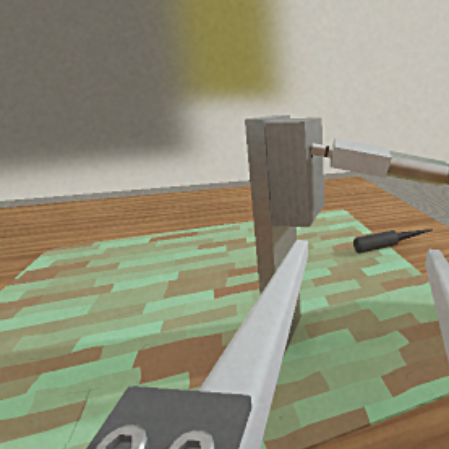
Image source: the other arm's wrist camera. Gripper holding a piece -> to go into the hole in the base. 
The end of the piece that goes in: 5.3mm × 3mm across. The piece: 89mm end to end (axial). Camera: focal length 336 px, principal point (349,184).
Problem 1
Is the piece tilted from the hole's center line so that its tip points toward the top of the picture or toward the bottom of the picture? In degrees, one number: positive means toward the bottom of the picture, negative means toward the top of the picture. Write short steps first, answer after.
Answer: Tip at (311,148)
50 mm back along its center line: (418,169)
If it were straight, that would be at (428,149)
The difference has a component of 20.8 px toward the bottom of the picture
At about 2.28 px/mm, that's 20.8 / 2.28 = 9.1 mm
Its back end leans asin(9.1 / 50) = 10° that way, so its tip points toward the top of the picture
Answer: -10
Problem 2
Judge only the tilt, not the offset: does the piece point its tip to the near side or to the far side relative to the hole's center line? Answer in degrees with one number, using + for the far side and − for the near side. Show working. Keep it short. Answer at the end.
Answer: If it were straight, the piece would be seen about 76° from end-on
It's seen about 93° from end-on
Its back end leans 93 - 76 = 17° to the far side, so its tip points to the near side
Answer: -17
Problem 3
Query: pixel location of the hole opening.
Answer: (311,151)
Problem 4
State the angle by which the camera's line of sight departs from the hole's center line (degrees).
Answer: 76°
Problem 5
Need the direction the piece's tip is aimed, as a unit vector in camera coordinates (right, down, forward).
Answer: [-0.97, -0.17, -0.18]
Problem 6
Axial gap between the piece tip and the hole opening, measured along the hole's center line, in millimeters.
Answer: 0.9 mm
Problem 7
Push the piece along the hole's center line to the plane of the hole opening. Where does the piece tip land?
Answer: (309,148)
